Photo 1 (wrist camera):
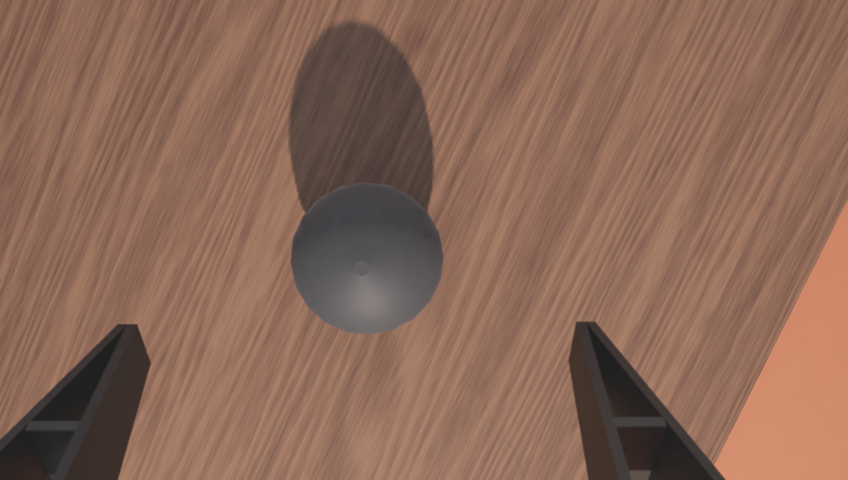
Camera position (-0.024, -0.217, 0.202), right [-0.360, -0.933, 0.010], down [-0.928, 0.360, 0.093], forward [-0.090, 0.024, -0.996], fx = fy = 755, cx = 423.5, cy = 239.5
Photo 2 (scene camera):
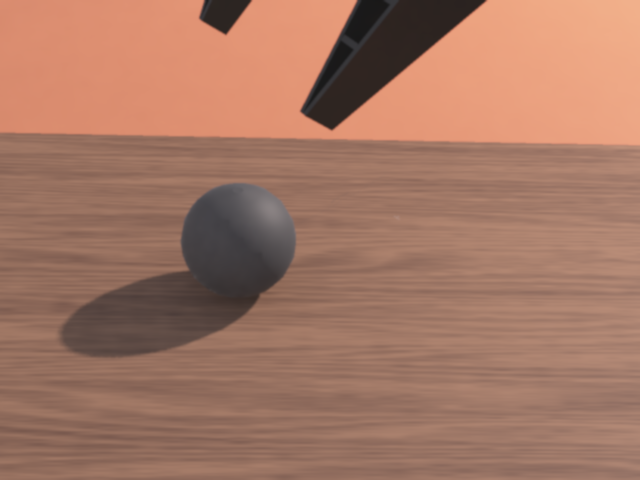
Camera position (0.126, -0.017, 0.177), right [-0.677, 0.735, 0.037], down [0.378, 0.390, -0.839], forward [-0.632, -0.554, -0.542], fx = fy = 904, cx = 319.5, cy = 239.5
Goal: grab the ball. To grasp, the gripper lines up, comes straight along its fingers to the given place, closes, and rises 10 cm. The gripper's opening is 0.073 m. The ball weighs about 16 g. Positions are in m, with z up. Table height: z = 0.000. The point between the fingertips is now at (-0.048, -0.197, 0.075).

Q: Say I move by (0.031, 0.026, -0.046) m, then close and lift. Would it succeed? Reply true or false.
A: false

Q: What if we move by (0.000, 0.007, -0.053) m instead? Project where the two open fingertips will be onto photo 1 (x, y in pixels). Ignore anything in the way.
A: (198, 302) and (501, 301)
